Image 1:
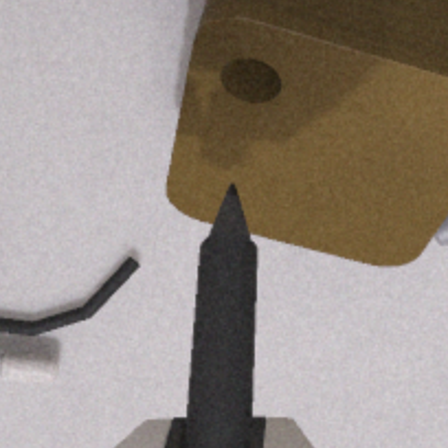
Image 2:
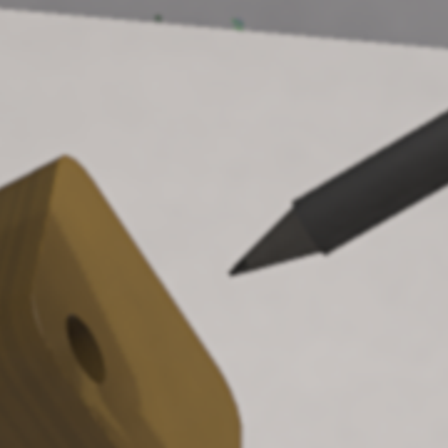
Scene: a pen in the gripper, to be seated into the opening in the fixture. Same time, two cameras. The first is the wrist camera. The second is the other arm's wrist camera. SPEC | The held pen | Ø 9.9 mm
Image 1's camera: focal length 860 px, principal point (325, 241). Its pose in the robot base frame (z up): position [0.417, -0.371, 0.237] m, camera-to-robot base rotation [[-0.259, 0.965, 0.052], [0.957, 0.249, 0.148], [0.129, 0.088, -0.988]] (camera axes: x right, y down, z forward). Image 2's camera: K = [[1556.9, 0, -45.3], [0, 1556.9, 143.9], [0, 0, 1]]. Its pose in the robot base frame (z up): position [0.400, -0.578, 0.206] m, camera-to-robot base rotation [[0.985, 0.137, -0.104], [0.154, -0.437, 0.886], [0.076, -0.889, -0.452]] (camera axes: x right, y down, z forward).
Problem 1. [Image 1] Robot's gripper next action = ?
Tilt the pen's tail end 8.0 degrees to the left, pivoting on its leading end. Shift the pen 1.2 mm to the left. Then push it straight in.
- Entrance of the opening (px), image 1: (251, 81)
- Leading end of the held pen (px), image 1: (232, 184)
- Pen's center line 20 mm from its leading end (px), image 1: (227, 279)
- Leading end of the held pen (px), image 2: (229, 274)
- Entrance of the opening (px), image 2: (85, 348)
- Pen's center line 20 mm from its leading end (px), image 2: (342, 208)
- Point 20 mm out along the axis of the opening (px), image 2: (195, 298)
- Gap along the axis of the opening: 26.3 mm
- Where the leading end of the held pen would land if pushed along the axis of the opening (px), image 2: (84, 341)
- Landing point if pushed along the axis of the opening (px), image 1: (257, 80)

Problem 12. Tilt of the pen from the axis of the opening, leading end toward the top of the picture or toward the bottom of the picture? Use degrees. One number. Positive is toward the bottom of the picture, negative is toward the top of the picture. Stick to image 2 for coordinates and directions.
5.2
